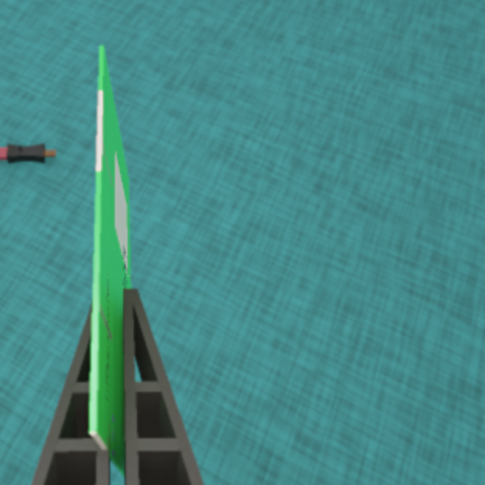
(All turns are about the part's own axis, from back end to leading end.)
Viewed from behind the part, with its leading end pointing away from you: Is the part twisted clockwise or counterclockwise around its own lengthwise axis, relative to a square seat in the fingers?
Counterclockwise
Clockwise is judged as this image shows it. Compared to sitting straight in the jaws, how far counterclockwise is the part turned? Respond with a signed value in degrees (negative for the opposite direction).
7
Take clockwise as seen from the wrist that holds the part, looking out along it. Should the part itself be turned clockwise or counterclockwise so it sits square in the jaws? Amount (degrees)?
7° clockwise
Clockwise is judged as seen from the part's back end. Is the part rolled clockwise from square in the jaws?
No
